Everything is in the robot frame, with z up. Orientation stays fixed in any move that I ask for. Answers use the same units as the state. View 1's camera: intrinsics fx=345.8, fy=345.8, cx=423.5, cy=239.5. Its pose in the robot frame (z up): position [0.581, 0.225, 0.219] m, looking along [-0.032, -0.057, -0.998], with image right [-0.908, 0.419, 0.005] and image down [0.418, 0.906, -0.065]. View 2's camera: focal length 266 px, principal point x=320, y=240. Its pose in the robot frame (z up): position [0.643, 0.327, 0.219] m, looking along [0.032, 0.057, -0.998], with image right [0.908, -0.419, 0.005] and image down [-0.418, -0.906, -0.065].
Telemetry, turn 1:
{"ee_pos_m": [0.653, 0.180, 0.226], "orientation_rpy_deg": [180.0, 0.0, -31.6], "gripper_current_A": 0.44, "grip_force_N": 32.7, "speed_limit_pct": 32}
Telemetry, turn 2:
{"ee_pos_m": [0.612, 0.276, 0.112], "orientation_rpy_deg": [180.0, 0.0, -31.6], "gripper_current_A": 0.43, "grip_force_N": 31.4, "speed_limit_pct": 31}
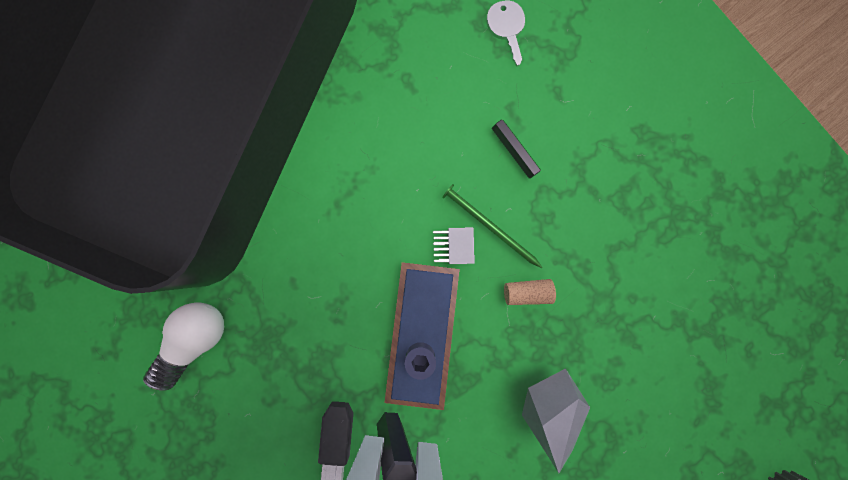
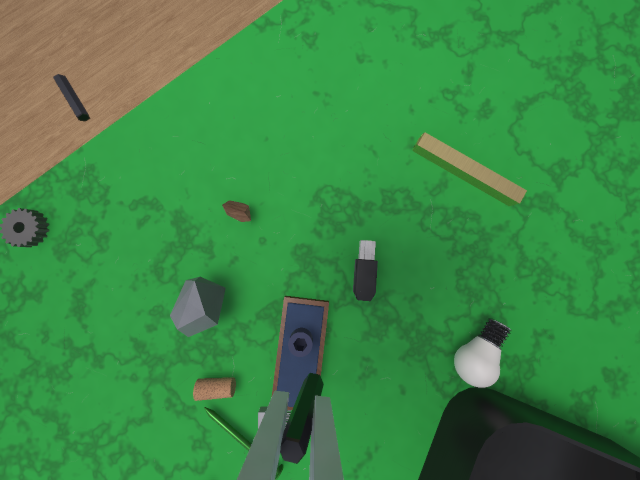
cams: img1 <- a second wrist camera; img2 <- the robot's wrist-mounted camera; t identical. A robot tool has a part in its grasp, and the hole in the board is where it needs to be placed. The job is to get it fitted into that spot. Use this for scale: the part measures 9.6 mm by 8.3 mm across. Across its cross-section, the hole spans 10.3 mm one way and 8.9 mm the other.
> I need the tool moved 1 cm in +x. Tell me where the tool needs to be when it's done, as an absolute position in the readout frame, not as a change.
[0.622, 0.276, 0.112]

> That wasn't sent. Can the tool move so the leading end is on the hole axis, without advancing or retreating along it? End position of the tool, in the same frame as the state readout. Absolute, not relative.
[0.601, 0.278, 0.112]

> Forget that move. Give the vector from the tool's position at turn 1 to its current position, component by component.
[-0.041, 0.096, -0.114]
